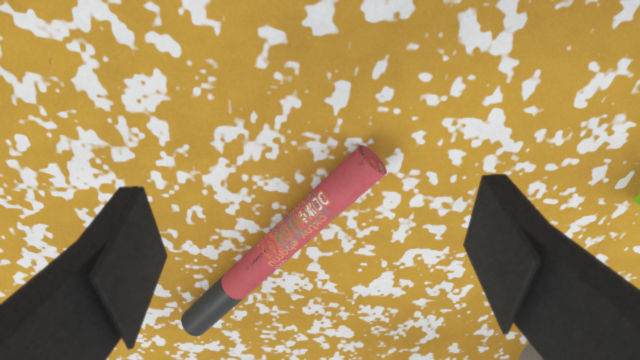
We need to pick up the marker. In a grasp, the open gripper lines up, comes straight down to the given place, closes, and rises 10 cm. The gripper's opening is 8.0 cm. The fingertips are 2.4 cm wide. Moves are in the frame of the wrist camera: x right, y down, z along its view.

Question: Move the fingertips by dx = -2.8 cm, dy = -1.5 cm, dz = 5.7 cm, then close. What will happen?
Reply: A finger hits the marker on the way in.

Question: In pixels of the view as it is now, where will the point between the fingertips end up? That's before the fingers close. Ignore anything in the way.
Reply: (246, 167)

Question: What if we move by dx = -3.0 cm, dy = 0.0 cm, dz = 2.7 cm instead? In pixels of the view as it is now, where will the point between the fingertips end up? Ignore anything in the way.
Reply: (223, 209)

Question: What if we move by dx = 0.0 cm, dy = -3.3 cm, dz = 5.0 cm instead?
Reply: (316, 118)

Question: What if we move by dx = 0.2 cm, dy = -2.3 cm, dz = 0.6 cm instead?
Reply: (324, 131)

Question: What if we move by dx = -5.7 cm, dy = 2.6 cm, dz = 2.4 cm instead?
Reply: (134, 293)
